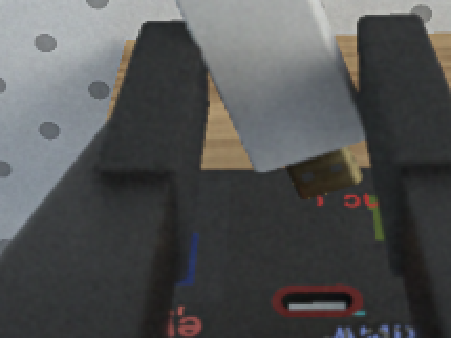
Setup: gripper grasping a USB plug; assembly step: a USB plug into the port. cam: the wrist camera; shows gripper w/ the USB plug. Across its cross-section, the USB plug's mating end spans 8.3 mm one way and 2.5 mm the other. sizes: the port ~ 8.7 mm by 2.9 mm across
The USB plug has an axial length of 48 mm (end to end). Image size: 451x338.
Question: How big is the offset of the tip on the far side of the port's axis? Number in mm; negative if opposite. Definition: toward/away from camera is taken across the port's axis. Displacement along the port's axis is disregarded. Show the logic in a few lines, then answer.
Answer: Tip at (331, 187), port at (317, 301)
Gap along the axis ≈ 10.5 mm
Pushed straight in, it lands at (331, 253)
Its miss has a component of 47.1 px further from the camera
Scale that way ≈ 5.87 px/mm
Offset = 47.1 / 5.87 = 8.0 mm
Answer: 8.0
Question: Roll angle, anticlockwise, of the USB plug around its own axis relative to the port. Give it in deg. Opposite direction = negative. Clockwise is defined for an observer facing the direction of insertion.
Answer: 1
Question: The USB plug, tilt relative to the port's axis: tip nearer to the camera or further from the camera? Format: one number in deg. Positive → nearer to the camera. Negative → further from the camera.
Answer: 1
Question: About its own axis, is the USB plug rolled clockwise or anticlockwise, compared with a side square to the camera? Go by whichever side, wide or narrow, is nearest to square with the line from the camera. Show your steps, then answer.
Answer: Across its tip, its midline runs from (299, 196) to (362, 177)
Square to the camera, that would run from (300, 201) to (361, 173)
So it's rolled about 12° clockwise
Answer: Clockwise
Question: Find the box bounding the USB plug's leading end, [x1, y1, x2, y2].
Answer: [299, 173, 362, 201]
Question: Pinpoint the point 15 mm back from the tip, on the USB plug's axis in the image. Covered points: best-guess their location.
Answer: (287, 88)
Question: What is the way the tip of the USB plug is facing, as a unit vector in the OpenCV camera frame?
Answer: [0.36, 0.86, 0.36]
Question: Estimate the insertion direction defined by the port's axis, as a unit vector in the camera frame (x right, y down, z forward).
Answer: [0.03, 0.91, 0.41]
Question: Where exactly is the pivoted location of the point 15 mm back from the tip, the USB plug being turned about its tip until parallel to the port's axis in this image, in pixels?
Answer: (329, 83)
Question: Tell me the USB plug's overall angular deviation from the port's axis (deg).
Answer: 19
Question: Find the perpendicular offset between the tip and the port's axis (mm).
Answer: 8.2
